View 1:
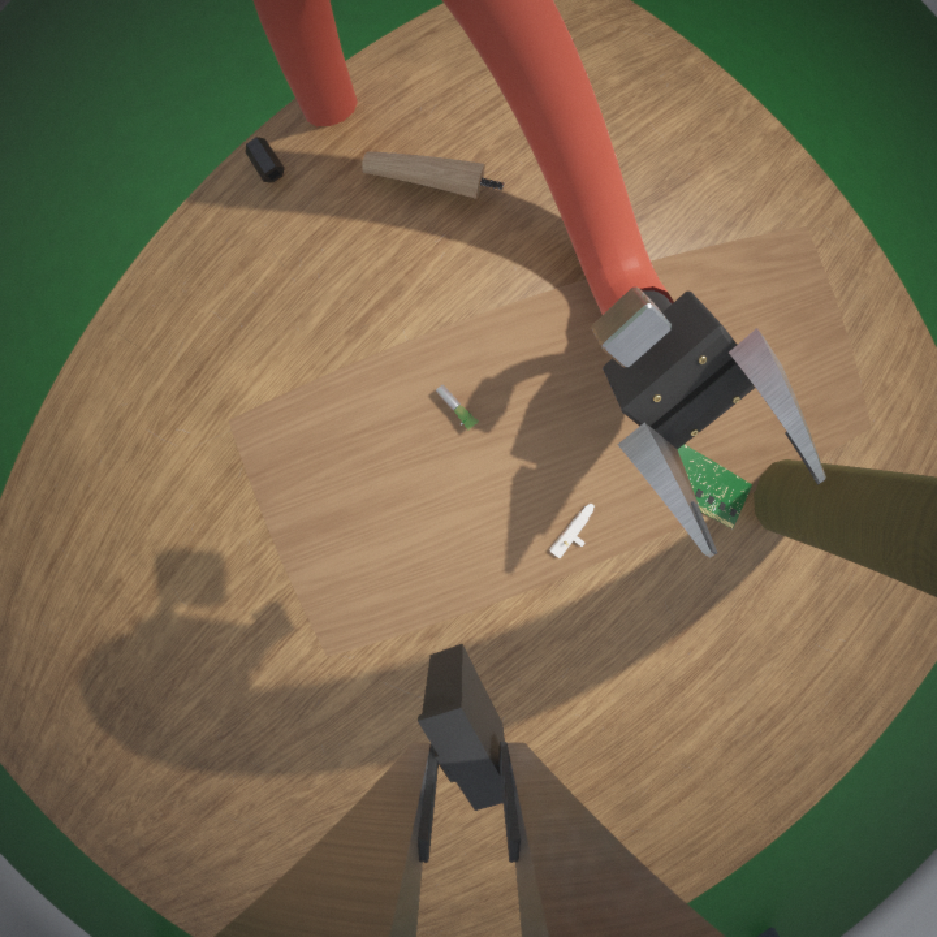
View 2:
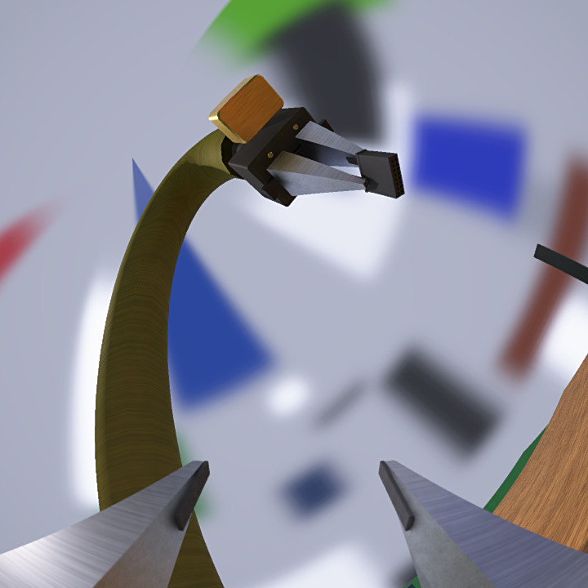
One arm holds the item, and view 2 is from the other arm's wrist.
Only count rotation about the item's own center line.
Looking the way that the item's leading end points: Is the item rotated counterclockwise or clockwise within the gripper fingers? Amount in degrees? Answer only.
22.7° counterclockwise
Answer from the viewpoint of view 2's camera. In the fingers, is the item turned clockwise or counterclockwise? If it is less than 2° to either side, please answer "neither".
clockwise
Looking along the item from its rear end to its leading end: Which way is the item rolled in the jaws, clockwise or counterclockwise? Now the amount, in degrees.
22.7° counterclockwise
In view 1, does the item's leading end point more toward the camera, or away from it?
away
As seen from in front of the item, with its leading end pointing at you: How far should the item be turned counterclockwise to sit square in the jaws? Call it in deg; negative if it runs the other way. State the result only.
+22.7
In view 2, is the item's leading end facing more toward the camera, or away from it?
toward
